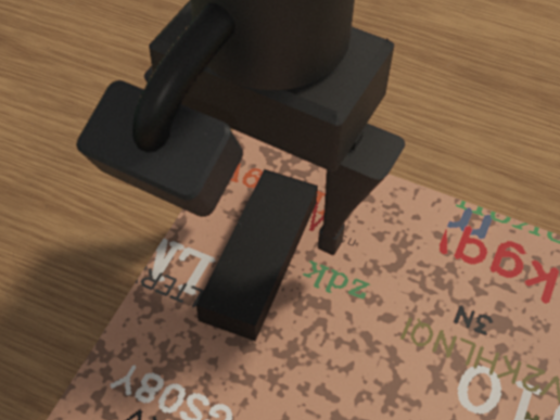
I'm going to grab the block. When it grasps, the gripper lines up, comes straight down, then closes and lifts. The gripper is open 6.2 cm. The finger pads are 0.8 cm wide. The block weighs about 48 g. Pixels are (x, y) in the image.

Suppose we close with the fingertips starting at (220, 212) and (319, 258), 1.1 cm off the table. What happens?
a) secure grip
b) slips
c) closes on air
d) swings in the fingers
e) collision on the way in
a
